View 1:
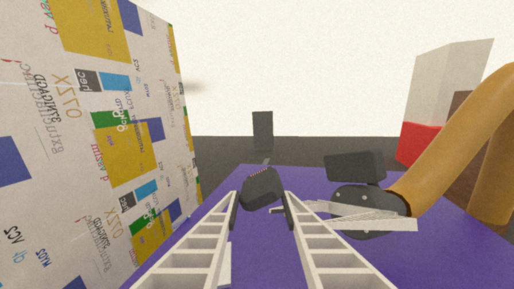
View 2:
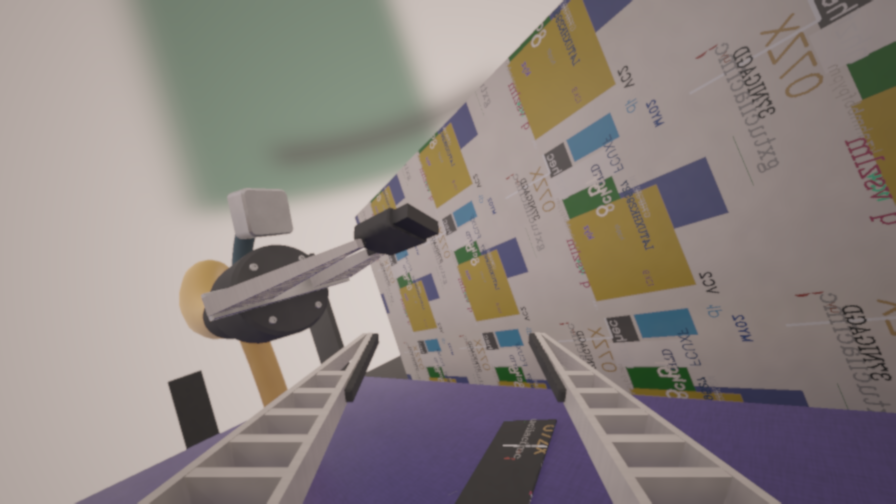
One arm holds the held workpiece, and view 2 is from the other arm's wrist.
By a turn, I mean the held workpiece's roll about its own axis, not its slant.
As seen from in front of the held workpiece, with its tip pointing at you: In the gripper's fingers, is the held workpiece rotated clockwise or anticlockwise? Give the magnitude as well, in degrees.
27° clockwise
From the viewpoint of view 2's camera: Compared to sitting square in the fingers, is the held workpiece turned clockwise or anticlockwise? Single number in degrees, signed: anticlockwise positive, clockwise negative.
-27
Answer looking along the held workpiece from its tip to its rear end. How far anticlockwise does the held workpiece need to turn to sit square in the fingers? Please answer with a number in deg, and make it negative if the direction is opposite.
+27
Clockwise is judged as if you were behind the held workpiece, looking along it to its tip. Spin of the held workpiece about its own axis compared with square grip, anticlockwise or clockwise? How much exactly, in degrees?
27° anticlockwise
